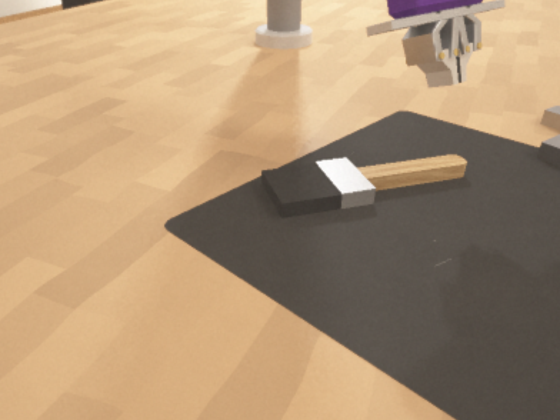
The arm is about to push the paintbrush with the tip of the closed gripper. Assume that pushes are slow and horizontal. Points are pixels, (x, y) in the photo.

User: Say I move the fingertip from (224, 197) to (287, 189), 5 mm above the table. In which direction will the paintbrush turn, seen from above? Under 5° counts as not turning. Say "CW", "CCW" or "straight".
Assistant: straight

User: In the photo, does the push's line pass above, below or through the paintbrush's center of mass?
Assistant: Through it

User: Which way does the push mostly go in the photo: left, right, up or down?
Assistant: right
